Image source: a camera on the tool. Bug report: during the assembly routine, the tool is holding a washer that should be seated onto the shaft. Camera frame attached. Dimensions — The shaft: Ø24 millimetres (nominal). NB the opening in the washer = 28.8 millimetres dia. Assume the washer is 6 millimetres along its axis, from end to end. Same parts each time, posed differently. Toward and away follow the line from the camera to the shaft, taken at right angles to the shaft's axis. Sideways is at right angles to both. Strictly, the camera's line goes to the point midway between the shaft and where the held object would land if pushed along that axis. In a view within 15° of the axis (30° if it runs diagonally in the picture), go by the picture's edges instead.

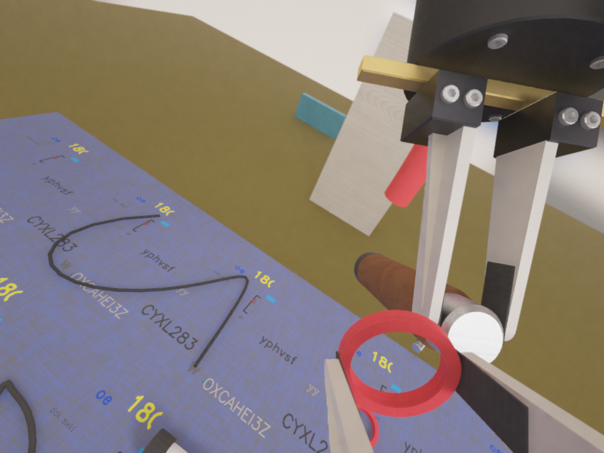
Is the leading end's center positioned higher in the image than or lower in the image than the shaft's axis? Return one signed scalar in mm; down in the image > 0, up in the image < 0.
23
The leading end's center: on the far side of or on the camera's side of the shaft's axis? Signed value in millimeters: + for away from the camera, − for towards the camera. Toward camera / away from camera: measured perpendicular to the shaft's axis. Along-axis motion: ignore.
-21
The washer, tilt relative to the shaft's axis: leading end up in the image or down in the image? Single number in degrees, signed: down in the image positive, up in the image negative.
-17
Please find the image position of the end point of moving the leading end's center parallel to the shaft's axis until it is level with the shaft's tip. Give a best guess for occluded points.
(388, 349)

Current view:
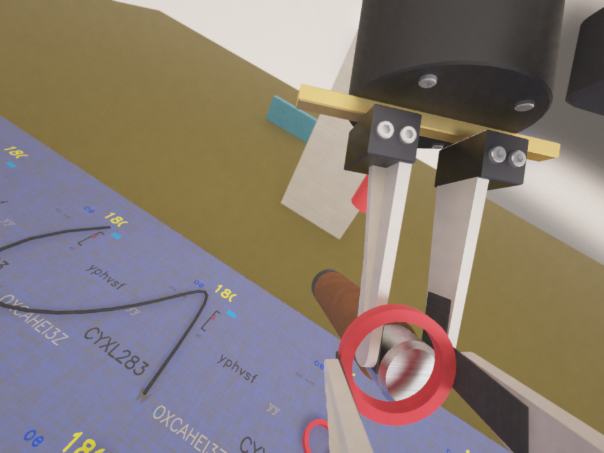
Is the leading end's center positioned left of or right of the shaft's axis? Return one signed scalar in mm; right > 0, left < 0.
-1
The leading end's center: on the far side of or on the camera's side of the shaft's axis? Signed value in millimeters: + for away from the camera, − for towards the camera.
-13
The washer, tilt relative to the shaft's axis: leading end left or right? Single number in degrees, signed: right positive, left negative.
4
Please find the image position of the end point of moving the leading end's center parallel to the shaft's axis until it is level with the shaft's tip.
(387, 353)

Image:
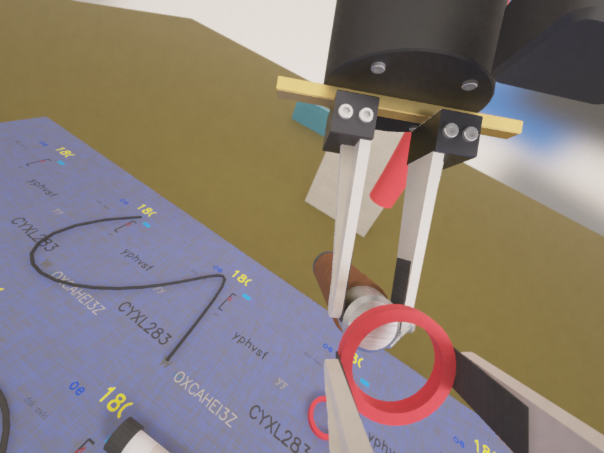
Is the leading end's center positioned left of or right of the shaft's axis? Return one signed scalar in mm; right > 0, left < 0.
0
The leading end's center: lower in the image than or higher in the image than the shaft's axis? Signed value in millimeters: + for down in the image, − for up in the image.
3
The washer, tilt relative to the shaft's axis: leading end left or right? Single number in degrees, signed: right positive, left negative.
0
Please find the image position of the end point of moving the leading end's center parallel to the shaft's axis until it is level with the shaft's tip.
(373, 332)

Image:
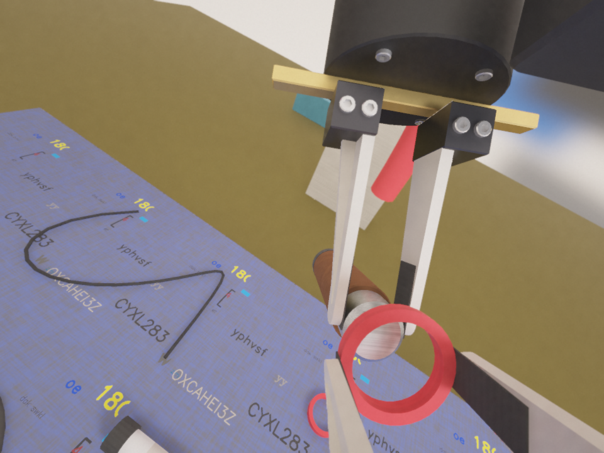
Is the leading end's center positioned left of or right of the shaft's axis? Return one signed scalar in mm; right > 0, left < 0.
0
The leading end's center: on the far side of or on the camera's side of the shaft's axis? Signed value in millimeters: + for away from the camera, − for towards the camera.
2
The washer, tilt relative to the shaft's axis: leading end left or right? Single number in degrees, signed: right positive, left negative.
-1
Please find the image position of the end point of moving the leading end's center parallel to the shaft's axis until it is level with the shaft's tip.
(378, 338)

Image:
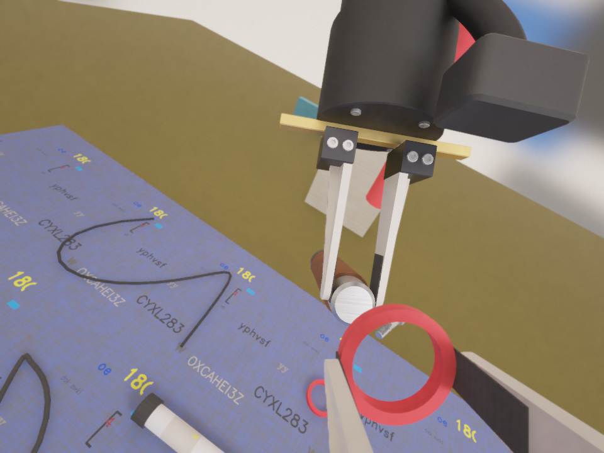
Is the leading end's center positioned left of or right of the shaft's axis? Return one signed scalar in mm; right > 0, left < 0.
0
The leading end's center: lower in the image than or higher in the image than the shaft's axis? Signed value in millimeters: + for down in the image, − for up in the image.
0
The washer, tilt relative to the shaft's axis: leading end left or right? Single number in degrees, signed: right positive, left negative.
0
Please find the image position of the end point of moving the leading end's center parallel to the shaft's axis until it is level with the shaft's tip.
(353, 305)

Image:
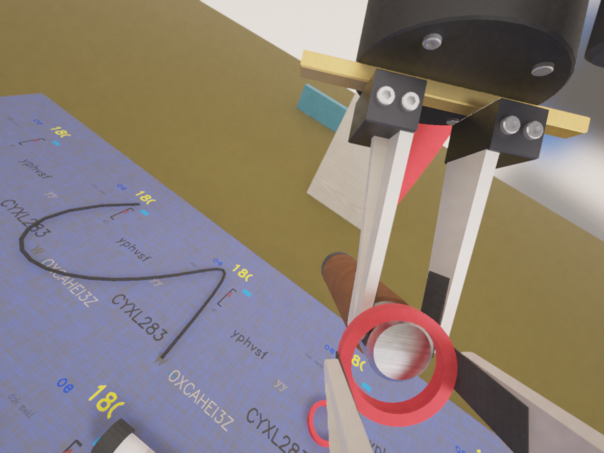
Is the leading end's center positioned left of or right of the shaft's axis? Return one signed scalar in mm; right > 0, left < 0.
-4
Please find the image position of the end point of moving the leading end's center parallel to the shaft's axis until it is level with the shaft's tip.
(388, 353)

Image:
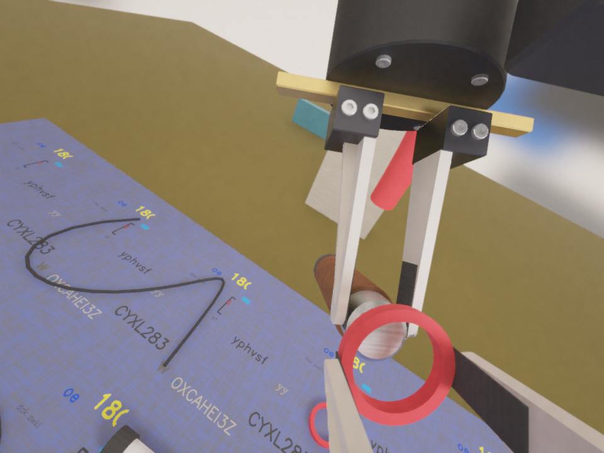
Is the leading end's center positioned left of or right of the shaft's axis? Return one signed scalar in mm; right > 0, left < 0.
0
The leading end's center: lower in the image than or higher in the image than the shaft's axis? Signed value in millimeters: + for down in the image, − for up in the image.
2
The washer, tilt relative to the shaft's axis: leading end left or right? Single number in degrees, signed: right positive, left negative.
-2
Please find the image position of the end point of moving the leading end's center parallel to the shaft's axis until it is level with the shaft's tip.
(377, 339)

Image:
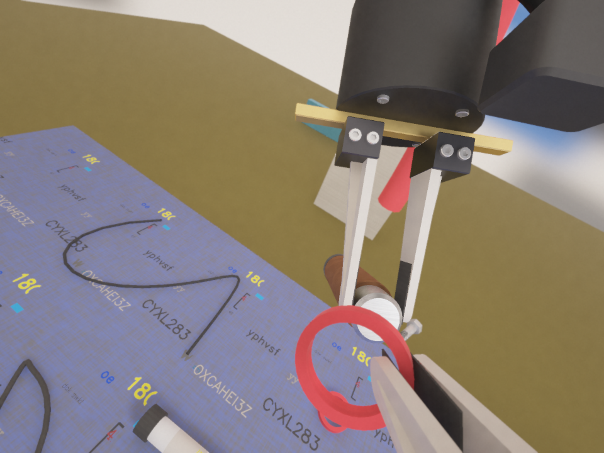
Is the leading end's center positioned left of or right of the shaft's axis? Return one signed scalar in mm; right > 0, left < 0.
-16
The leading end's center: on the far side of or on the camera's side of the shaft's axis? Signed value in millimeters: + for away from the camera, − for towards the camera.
-10
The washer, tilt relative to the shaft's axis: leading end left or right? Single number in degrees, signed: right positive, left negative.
18
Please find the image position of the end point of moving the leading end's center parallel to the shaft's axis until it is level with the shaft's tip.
(337, 319)
